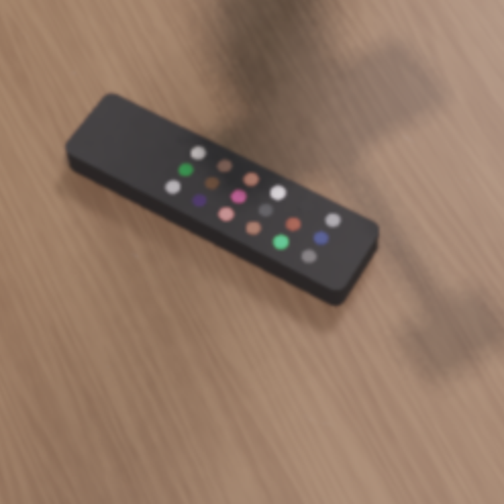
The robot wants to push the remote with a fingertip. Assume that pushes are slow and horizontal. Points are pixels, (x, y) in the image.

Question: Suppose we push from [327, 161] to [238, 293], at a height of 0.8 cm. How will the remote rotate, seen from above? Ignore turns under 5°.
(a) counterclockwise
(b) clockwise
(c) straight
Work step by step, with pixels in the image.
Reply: In the image, it goes mostly down.
The center of mass is at [219, 195].
The push's line passes right of the center of mass.
Pushing down, right of the center of mass, turns it clockwise.
Answer: b
